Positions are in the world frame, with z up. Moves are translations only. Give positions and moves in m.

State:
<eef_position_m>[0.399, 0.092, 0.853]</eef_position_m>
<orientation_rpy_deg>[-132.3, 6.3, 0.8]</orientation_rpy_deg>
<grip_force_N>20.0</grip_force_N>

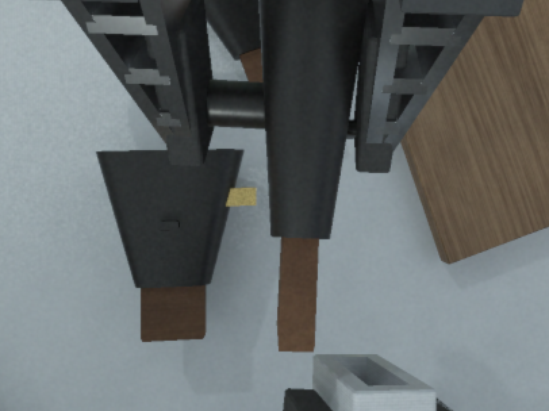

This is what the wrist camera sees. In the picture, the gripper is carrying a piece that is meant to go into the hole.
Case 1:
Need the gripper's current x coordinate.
0.399
